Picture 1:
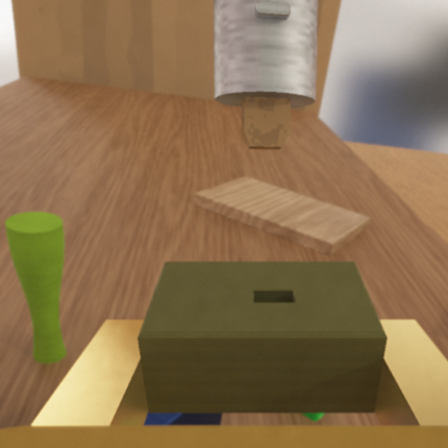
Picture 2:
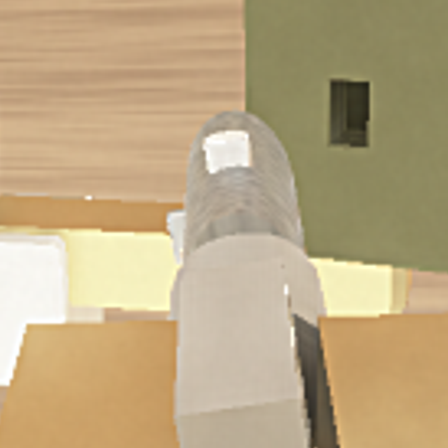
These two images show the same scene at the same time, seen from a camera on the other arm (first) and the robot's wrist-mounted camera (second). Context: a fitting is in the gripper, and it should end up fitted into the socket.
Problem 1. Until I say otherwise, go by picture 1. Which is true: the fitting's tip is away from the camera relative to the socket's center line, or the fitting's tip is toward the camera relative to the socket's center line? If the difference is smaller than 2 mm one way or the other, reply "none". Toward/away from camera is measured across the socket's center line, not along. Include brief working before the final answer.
Picture 1: tip at x=265, y=148, socket at x=273, y=295
Picture 2: tip at x=239, y=166, socket at x=348, y=114
Let g be the gap along the axis, d the offset away from picture 1's camera, and s the offset to the right in picture 1
s ≈ -2.1 mm
In picture 1 it looks 23.5 mm out along the axis: 0.87 g + 0.5 d + 0.01 s = 23.5
In picture 2 it looks 11.6 mm out along the axis: 0.38 g - 0.62 d + 0.68 s = 11.6
Solving: g = 28.9 mm, d = -3.3 mm
Answer: toward
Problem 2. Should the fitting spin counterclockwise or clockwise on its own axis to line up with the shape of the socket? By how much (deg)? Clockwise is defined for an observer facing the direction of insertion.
clockwise, 8 deg
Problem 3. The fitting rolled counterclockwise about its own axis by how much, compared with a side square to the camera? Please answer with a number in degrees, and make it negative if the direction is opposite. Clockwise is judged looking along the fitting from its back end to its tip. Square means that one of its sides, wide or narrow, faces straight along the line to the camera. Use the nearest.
9
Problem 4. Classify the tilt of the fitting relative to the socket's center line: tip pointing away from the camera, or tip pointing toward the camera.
toward
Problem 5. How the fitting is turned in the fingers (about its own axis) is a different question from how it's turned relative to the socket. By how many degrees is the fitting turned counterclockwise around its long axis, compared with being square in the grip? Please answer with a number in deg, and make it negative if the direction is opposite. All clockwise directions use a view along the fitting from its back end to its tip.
8
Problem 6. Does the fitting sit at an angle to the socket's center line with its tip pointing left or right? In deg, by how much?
right, 1 deg
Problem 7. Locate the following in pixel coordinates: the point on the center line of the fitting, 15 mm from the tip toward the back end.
x=265, y=47
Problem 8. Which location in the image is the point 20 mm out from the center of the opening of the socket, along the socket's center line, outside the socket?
x=276, y=196
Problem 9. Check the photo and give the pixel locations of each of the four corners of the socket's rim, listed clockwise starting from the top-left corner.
x=253, y=289, x=293, y=289, x=295, y=301, x=253, y=301
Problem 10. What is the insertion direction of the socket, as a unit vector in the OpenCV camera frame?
[0.00, 0.86, 0.51]
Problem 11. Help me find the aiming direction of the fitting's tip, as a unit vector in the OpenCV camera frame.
[0.00, 0.99, 0.16]
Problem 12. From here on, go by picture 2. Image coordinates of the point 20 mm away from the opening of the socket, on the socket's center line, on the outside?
x=295, y=163
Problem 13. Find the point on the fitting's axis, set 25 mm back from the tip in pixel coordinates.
x=245, y=255
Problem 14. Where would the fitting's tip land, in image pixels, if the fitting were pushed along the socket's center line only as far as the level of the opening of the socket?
x=324, y=94
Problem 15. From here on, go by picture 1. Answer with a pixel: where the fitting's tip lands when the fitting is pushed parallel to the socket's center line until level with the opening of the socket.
x=263, y=303
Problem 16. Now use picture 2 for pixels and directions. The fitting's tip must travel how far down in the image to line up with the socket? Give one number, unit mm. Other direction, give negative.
2.1
